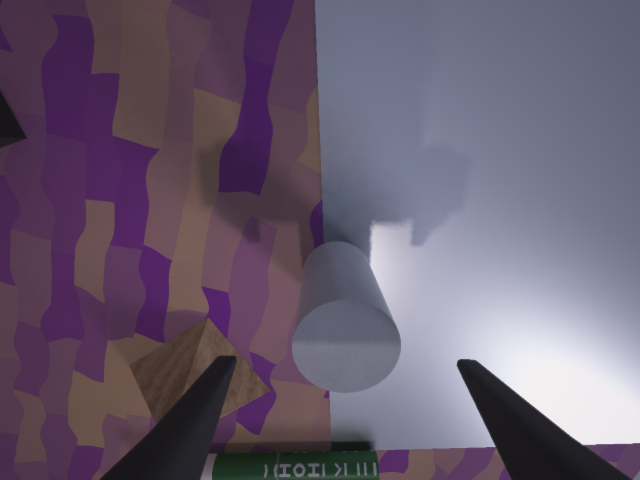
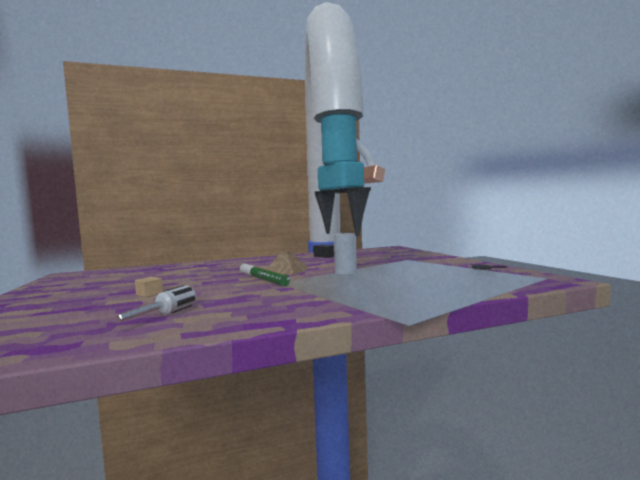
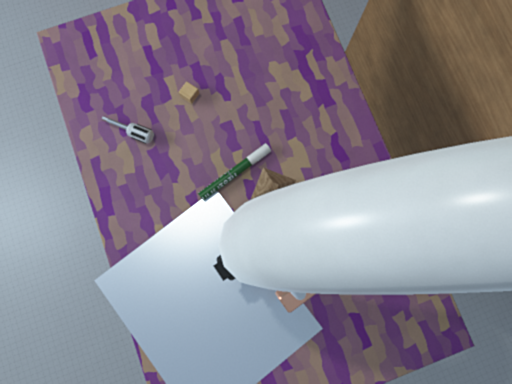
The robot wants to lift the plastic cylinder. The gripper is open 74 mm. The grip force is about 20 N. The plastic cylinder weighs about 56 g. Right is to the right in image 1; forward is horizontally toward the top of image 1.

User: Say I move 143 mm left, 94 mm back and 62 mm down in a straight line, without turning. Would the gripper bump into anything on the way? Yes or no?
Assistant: Yes
